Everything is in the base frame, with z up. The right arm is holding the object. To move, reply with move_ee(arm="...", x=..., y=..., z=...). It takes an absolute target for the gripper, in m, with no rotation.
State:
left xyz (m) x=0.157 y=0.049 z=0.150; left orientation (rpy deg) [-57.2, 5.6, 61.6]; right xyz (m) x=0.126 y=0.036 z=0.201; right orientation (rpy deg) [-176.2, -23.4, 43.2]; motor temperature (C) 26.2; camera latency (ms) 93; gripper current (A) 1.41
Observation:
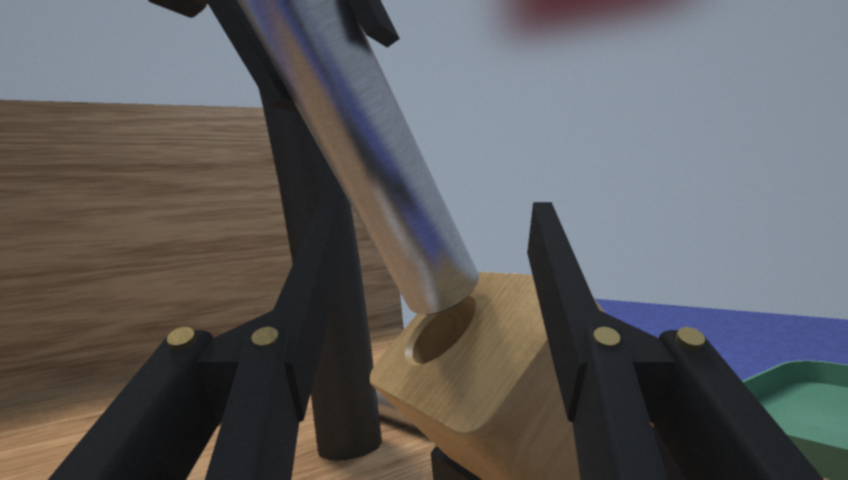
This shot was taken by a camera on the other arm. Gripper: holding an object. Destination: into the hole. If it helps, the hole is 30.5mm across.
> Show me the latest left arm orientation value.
[-57.2, 5.6, 61.6]

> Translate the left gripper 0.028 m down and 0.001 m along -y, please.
move_ee(arm="left", x=0.157, y=0.048, z=0.122)
